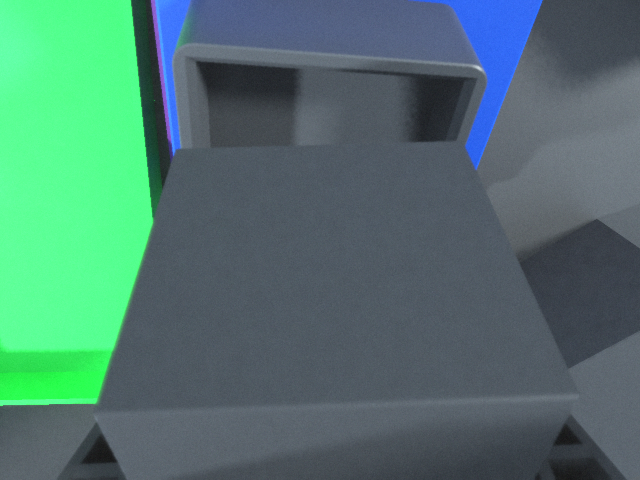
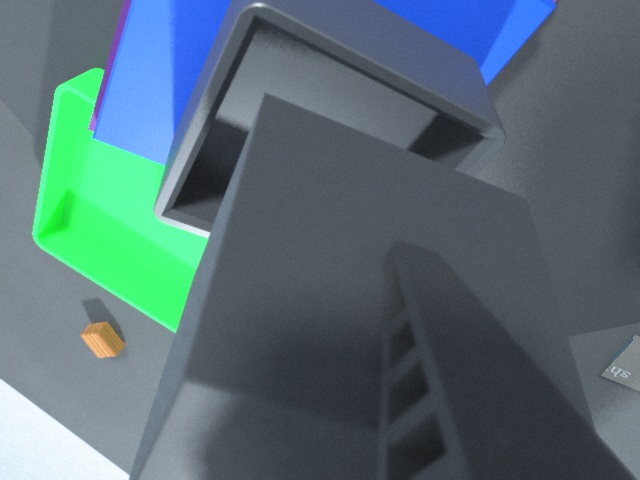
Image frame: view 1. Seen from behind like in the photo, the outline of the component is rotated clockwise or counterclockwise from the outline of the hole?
counterclockwise
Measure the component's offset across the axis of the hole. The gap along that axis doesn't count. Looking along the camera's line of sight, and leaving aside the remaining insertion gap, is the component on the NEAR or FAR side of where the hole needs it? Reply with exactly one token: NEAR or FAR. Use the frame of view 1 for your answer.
FAR
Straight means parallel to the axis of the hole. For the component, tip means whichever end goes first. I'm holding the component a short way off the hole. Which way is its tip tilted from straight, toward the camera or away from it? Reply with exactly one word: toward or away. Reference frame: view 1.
away
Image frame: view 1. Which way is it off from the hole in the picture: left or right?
Left
